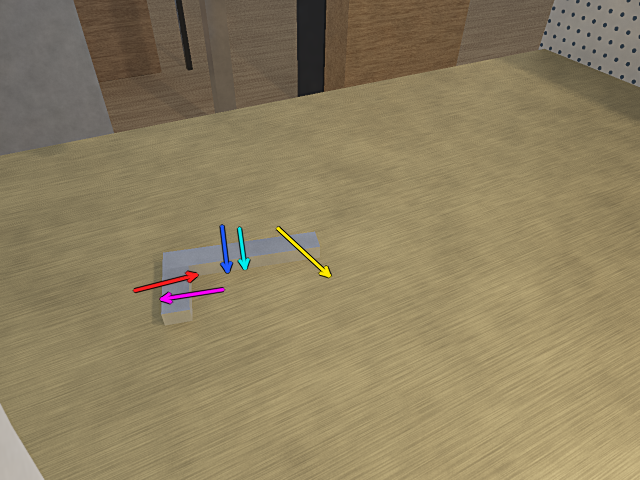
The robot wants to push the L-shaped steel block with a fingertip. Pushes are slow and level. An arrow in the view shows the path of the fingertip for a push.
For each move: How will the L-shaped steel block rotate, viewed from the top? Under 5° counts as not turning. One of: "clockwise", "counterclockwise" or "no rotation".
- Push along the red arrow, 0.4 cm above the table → no rotation
